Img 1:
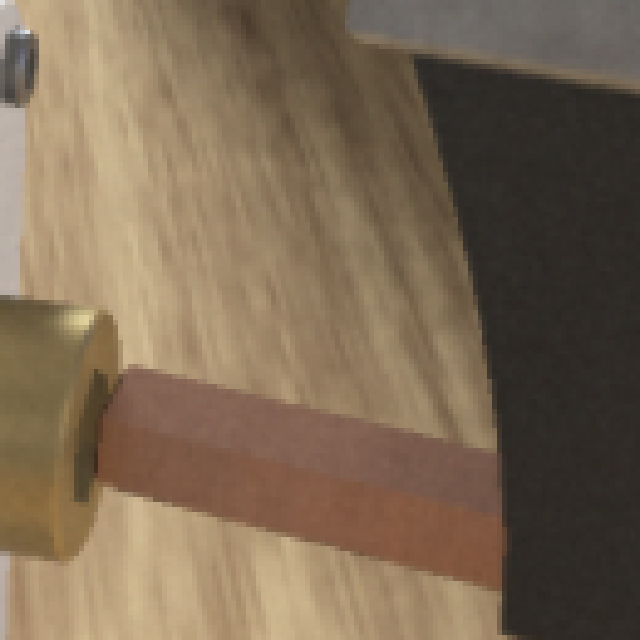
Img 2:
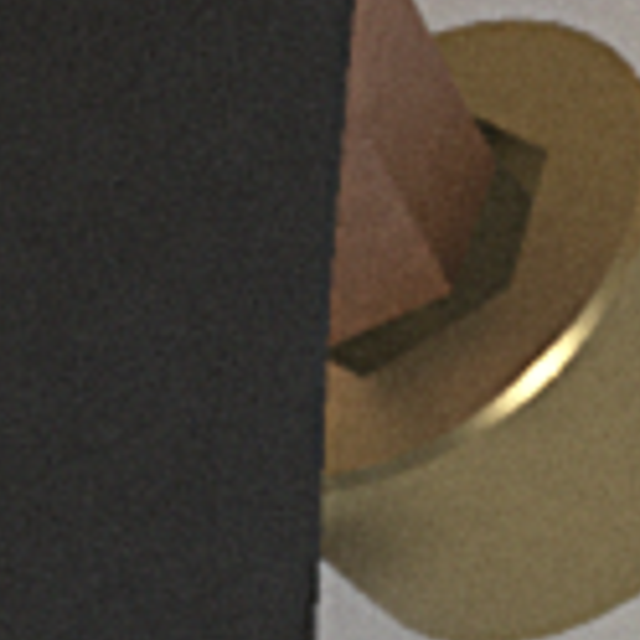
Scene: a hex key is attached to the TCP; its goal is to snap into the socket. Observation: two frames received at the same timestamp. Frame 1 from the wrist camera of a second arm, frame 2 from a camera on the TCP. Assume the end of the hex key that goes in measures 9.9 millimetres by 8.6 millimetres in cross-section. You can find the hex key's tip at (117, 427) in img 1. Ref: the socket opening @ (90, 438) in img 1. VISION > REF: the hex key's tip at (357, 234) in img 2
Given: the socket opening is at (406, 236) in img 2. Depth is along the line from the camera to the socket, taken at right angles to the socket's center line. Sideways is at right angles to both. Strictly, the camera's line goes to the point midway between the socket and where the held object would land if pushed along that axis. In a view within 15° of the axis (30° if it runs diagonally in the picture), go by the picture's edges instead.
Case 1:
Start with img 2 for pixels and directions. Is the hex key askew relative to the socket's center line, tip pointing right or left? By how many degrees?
left, 8°
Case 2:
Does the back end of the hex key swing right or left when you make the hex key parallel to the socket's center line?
left
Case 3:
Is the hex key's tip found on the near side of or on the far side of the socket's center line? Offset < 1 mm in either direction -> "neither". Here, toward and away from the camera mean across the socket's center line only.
neither
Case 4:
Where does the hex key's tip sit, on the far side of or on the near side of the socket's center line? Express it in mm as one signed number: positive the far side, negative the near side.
0
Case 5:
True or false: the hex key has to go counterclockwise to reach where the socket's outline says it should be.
True.
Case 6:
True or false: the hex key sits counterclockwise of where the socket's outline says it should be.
False.
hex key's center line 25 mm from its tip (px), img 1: (445, 509)
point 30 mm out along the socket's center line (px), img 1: (507, 496)
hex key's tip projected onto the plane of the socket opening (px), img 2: (383, 259)
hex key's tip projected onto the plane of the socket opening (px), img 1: (93, 424)
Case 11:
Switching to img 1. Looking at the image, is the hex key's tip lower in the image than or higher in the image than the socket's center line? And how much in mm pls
higher, 1 mm
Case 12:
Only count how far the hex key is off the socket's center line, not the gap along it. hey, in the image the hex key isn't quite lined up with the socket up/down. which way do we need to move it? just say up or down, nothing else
down
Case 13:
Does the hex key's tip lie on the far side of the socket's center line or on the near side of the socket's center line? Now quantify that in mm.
0 mm
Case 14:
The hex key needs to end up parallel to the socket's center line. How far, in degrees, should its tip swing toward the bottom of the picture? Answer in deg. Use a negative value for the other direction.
6
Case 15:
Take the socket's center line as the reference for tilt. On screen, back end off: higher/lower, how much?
Lower, 6°
